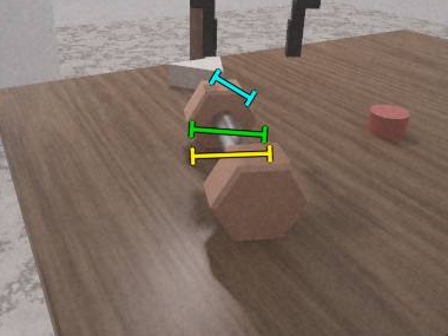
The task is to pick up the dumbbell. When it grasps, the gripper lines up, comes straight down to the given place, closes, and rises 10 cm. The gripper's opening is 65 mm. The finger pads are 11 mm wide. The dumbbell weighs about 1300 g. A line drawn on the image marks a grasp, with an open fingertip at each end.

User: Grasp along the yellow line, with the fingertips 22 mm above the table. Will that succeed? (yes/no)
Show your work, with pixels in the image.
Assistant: Open fingertips: (192, 156) and (269, 153)
Way in: clear.
The fingers overlap it by 20 mm from their tips.
Width at the pads: 24 mm
Once gripped, the pads press on it head-on.
Weight: about 1300 g
Center of mass: (235, 146), 0 mm horizontally from the middle of where it's gripped
The pads can hold that.
Answer: yes
